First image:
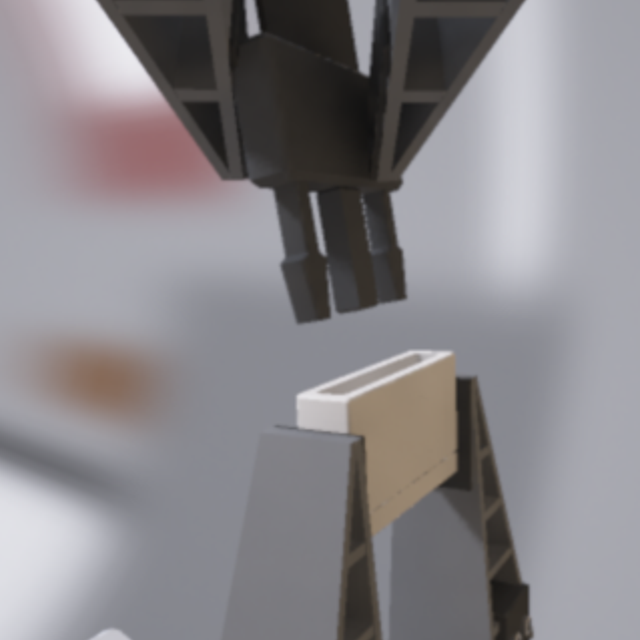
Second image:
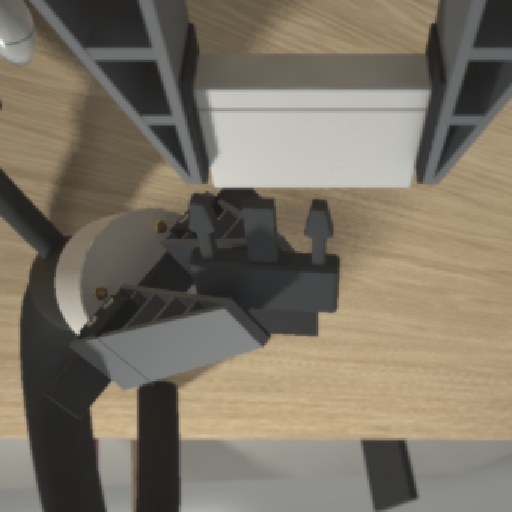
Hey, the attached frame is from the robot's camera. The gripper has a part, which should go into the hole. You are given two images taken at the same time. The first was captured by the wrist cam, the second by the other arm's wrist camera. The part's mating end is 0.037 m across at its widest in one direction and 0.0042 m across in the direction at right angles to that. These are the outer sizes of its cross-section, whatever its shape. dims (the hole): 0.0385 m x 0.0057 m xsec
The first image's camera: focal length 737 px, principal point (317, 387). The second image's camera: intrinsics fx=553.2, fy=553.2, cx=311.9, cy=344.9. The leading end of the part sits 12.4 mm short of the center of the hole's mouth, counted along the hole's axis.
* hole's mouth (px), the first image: (384, 371)
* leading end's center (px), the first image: (358, 310)
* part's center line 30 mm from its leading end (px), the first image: (325, 115)
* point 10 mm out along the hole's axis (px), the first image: (382, 315)
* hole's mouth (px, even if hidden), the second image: (312, 171)
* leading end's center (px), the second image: (258, 201)
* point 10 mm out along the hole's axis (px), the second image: (312, 202)
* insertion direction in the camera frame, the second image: [0.00, -0.46, -0.89]
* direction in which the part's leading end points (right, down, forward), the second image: [-0.01, -0.59, -0.81]
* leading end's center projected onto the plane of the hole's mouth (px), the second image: (253, 163)
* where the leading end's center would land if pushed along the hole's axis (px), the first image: (361, 387)
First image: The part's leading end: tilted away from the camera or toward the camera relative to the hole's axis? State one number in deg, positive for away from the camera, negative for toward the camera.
-4
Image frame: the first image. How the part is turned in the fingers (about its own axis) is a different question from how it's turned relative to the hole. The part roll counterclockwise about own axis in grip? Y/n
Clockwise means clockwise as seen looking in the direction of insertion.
no
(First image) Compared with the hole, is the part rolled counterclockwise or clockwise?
counterclockwise
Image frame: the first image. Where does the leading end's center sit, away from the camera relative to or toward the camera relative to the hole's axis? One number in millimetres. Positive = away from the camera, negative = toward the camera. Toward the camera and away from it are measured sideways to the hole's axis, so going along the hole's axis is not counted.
-13
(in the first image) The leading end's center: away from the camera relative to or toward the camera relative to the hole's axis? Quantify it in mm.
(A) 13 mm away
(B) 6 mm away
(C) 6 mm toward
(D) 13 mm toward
D
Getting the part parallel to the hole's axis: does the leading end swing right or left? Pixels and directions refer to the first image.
left
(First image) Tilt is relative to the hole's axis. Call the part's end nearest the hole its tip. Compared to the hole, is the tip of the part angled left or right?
Right.
